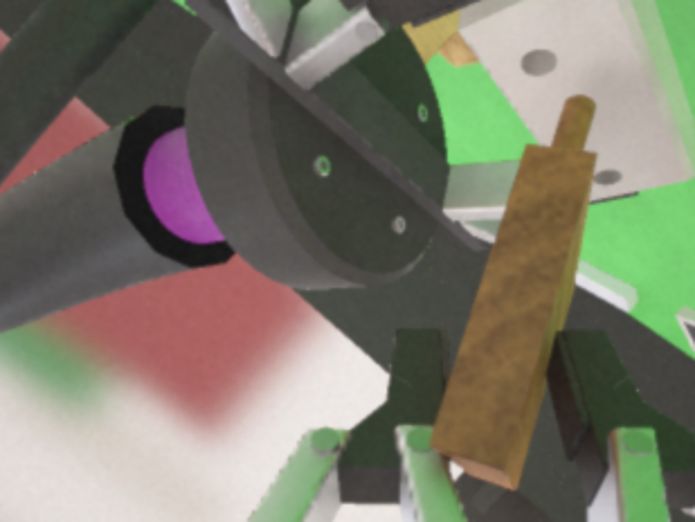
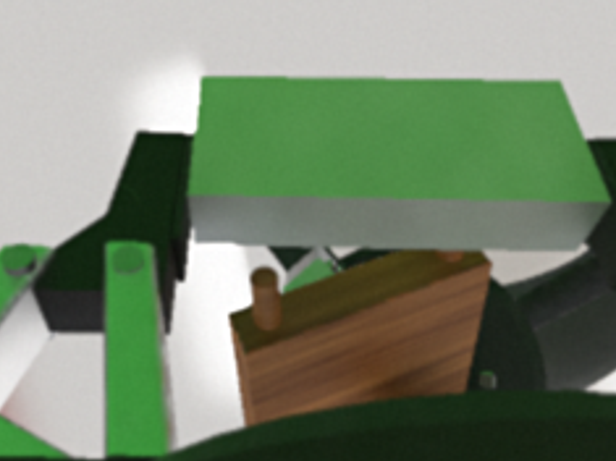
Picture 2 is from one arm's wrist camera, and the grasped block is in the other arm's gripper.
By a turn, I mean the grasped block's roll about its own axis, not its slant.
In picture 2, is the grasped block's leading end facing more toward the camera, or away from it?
toward

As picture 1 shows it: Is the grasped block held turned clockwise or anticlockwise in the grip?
anticlockwise

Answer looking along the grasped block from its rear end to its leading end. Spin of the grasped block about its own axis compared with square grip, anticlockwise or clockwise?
anticlockwise
